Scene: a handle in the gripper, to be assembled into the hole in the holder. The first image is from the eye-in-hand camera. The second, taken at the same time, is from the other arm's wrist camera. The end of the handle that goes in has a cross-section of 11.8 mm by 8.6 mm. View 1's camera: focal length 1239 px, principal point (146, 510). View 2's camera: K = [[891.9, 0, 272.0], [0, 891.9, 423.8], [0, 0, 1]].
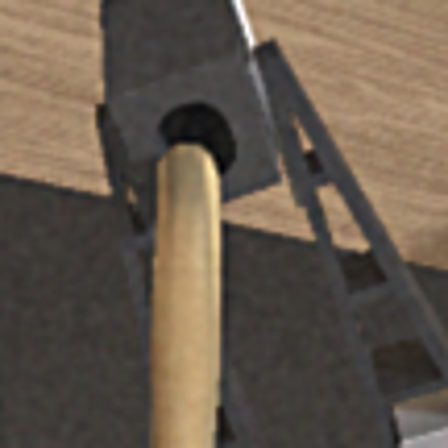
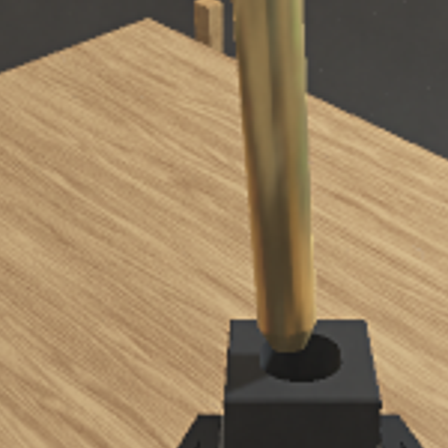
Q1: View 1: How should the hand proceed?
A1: Swing the handle's tail end 4° right and 3° away from the camera, pivoting on its leading end. Roll it 2° counterclockwise, as seen from its tail end. Move the handle 1.5 mm right and 1.6 mm toward the camera. Then push it straight in.
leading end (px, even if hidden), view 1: (189, 164)
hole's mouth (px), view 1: (196, 144)
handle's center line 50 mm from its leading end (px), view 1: (184, 355)
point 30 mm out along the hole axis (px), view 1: (210, 253)
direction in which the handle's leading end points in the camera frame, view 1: [0.04, -0.72, 0.70]
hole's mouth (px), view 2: (300, 356)
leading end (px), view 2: (288, 342)
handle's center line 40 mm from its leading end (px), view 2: (271, 59)
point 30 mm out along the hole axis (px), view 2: (304, 162)
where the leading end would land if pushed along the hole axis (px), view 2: (288, 359)
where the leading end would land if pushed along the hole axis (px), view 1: (188, 154)
